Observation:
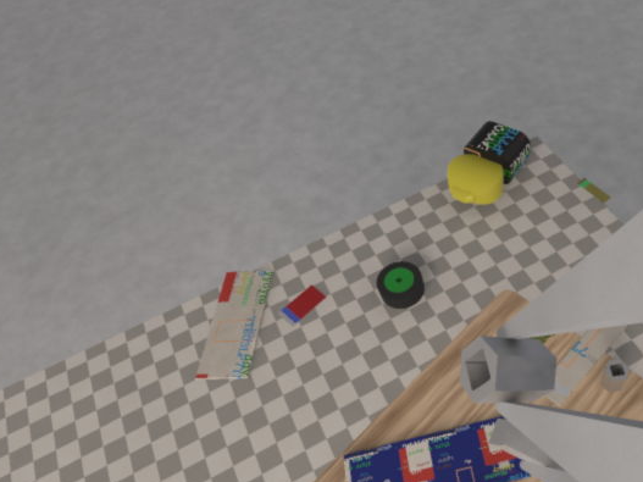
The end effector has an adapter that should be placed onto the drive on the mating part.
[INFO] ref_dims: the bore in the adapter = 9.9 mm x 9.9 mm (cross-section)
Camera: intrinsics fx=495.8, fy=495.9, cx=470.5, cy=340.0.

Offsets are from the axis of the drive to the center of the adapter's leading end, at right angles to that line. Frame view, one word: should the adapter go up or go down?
down
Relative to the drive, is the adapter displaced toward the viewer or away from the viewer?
Toward the viewer
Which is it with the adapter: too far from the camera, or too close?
Too close to the camera, 12 mm.
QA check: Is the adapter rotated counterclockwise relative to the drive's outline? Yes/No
Yes
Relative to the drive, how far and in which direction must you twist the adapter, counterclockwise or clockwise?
Twist it 23° clockwise.
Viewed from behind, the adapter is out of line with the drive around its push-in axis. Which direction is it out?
Counterclockwise
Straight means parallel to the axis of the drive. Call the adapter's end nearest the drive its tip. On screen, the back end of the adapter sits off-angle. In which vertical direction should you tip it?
Up
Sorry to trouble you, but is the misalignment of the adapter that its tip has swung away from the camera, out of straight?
Yes
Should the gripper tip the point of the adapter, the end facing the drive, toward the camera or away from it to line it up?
Toward the camera
